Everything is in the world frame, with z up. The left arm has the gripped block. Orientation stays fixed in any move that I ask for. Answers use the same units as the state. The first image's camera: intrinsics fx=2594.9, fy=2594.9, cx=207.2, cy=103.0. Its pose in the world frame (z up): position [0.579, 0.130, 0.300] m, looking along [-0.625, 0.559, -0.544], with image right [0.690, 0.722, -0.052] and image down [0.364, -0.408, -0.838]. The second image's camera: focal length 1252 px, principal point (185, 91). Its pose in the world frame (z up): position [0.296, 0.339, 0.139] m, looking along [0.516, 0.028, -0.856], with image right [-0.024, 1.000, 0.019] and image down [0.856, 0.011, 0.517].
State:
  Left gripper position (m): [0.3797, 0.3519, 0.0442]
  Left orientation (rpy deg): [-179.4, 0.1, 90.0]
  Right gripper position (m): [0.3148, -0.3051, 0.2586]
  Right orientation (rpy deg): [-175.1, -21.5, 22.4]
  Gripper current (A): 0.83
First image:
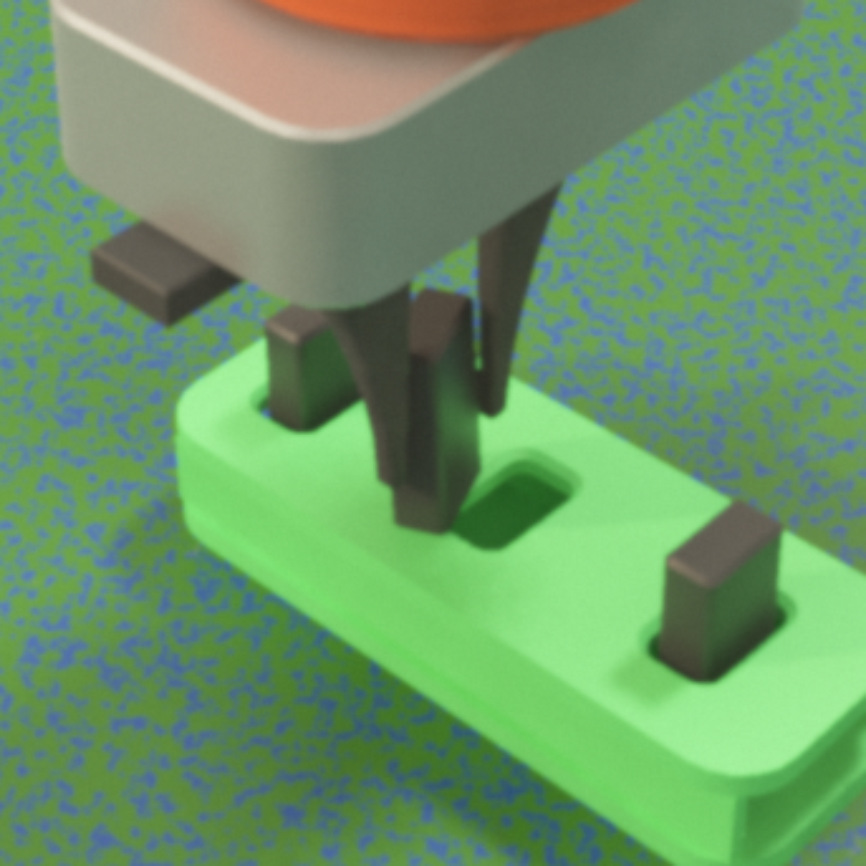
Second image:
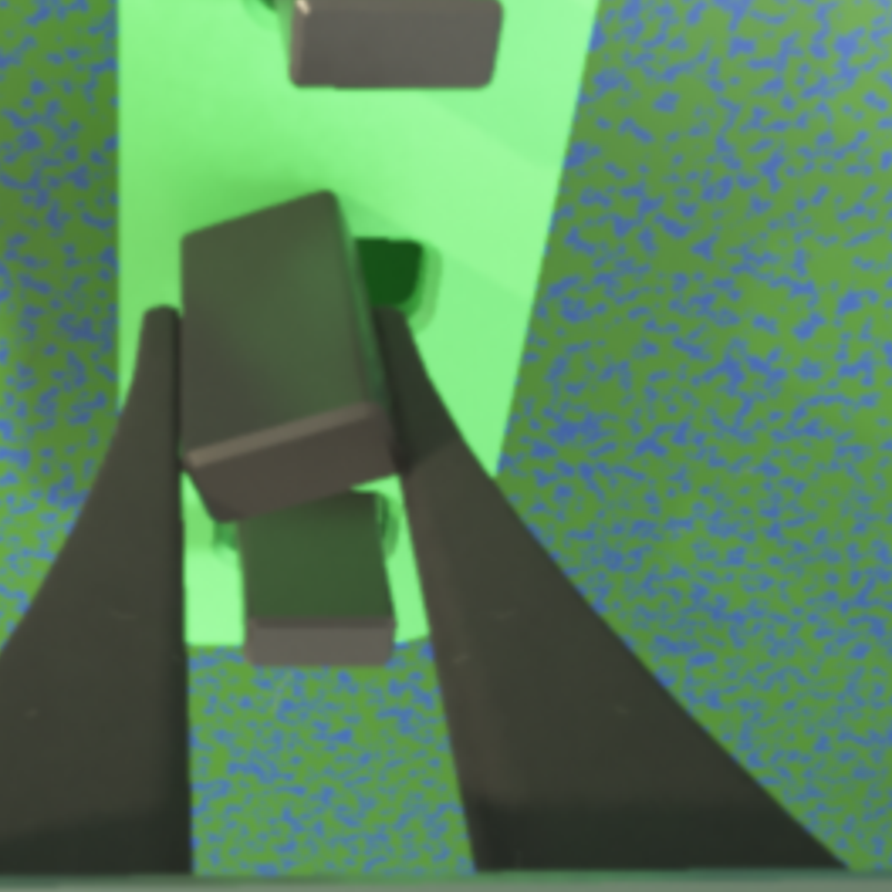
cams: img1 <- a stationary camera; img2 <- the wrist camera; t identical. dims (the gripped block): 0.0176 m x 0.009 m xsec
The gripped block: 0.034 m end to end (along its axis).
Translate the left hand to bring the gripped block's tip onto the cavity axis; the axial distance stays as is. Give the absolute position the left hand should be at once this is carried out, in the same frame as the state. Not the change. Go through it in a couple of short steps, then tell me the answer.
Now at [0.3797, 0.3519, 0.0442]
Move by [0.0072, 0.0077, 0.0000]
x: 0.3797 + 0.0072 = 0.3869
y: 0.3519 + 0.0077 = 0.3596
z: 0.0442 + 0.0000 = 0.0442
=> [0.3869, 0.3596, 0.0442]
